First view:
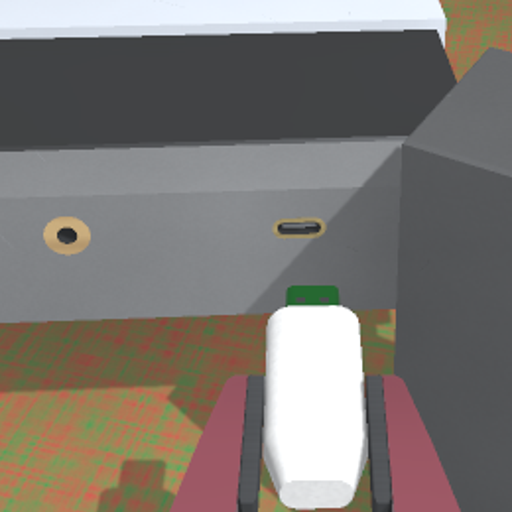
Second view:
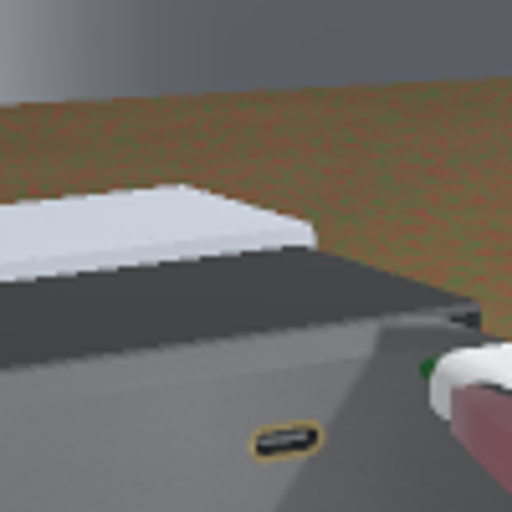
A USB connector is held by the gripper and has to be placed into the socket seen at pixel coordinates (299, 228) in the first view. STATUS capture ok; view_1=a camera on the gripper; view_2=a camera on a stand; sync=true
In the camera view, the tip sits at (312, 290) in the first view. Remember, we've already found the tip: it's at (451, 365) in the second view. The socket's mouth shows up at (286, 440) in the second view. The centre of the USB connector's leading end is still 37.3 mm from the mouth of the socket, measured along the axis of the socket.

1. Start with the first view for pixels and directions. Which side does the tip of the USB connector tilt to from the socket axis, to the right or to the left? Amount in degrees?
Right, 2.1°

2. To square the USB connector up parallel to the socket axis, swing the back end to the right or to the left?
Right
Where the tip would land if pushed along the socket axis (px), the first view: (303, 156)

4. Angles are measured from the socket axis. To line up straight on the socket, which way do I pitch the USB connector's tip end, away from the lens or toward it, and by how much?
Away from the lens, 1.7°

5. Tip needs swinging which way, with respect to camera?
Away from the camera.

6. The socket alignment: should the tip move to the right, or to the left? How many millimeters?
Left, 1.7 mm

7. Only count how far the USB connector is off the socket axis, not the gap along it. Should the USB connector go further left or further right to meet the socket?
left
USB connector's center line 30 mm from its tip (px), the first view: (315, 459)
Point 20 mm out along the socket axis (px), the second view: (366, 477)
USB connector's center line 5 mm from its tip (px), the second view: (474, 375)
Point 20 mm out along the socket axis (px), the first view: (303, 298)
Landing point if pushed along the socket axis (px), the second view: (290, 306)
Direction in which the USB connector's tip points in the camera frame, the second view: [-0.39, -0.36, 0.85]

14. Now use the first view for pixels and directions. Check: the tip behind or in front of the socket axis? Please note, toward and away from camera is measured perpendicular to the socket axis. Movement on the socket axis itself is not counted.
In front

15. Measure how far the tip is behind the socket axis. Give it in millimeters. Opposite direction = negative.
-16.6

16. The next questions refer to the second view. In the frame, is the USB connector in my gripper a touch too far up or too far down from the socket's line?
up

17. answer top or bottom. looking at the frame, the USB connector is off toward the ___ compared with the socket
top
